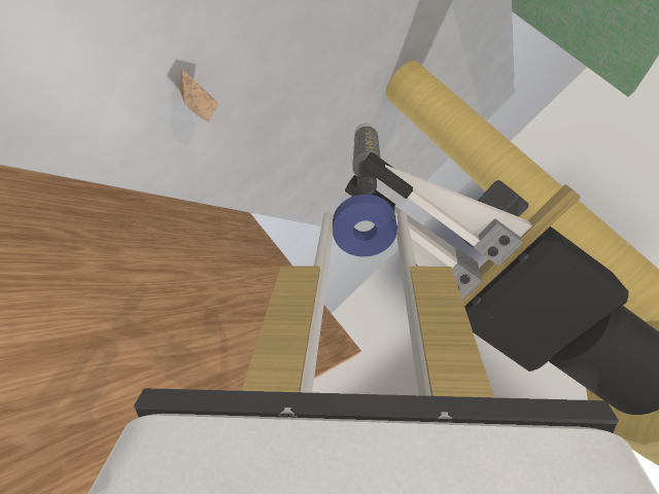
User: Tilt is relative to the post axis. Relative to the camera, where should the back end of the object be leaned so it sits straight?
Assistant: Toward the camera

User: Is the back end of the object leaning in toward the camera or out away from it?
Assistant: away

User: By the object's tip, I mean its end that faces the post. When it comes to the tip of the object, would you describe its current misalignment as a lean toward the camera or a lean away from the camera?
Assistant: Toward

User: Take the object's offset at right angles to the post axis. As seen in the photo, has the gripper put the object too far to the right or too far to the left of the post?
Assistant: It has put it too far to the left.

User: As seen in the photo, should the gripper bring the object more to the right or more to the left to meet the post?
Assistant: It should bring it more to the right.

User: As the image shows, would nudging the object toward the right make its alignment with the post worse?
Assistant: No

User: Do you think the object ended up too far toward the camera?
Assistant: No
